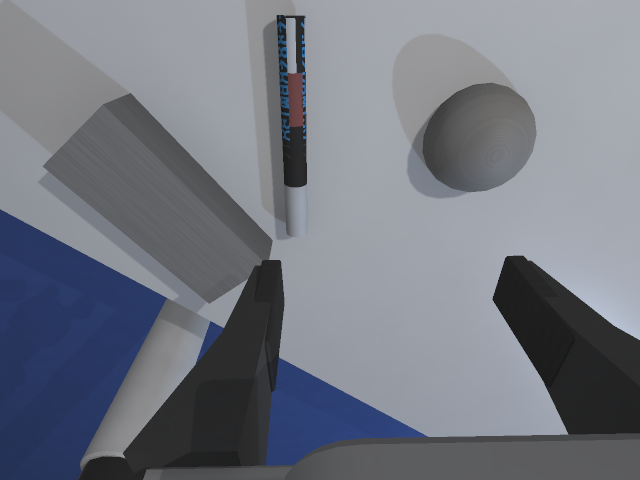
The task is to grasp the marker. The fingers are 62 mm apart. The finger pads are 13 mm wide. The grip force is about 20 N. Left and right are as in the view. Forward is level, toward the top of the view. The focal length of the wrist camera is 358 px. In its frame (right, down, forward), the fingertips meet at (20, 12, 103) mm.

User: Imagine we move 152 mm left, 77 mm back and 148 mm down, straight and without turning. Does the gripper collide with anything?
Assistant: Yes.

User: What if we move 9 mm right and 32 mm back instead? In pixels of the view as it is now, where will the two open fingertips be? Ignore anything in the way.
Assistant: (315, 356) and (500, 353)

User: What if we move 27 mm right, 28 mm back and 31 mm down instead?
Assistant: (359, 289) and (513, 286)
